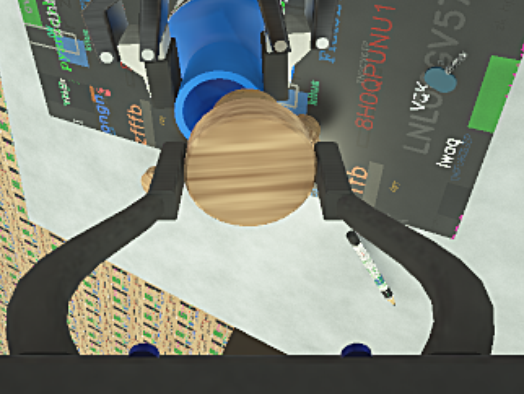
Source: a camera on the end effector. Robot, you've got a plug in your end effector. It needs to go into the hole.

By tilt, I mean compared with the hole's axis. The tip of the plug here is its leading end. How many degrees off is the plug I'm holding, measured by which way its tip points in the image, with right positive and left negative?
-2.1°
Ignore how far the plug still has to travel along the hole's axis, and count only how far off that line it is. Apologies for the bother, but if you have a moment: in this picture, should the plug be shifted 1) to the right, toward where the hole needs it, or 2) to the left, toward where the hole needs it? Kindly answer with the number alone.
2
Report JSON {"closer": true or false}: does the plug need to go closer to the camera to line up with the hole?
{"closer": false}
